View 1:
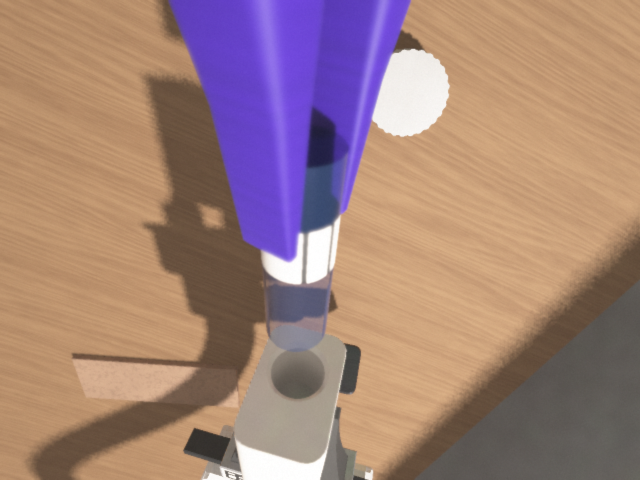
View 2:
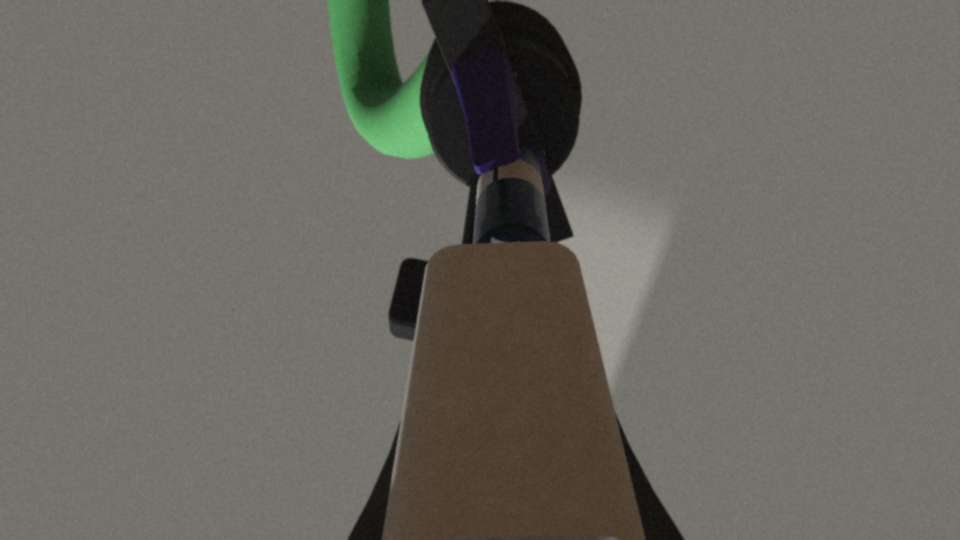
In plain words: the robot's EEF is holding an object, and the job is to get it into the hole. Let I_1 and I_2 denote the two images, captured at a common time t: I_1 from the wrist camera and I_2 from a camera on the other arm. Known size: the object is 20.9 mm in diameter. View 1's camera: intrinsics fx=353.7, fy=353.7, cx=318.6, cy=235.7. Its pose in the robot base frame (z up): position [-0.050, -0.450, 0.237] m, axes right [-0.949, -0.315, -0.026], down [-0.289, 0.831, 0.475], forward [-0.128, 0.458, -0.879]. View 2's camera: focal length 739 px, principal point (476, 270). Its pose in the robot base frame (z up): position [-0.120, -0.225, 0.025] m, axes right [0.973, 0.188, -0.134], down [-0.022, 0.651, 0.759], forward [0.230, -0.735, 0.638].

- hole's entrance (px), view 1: (298, 369)
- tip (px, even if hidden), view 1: (296, 326)
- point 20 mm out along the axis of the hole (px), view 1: (300, 341)
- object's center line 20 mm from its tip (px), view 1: (297, 289)
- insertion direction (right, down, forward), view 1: [-0.08, 0.76, 0.65]
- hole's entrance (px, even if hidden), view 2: (506, 321)
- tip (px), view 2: (512, 262)
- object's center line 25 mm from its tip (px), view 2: (511, 223)
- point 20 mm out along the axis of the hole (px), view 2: (504, 278)
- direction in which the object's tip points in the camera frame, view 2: [-0.03, 0.46, -0.89]
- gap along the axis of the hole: 27.3 mm
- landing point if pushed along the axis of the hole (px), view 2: (515, 318)
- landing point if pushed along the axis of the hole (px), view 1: (293, 367)
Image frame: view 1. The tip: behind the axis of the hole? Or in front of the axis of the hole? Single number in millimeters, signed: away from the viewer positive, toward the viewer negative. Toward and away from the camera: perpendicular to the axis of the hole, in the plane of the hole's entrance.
1.1
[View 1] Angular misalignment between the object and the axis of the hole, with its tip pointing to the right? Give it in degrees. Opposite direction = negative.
1
